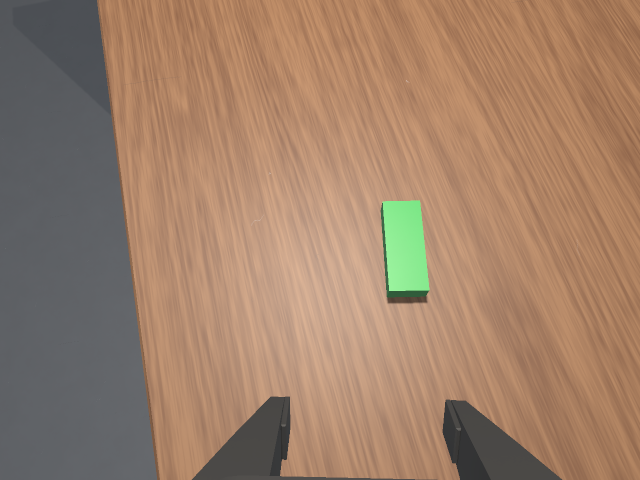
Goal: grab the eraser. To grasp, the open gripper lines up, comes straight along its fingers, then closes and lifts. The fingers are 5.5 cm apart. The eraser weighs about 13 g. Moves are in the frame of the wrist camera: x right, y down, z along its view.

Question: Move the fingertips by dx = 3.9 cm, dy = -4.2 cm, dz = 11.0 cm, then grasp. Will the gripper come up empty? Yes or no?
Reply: No

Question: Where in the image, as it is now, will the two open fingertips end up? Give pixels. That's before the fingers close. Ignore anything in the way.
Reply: (369, 275) and (465, 276)

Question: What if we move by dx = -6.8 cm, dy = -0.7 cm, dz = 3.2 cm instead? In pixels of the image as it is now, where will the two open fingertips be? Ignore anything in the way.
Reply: (134, 369) and (263, 372)
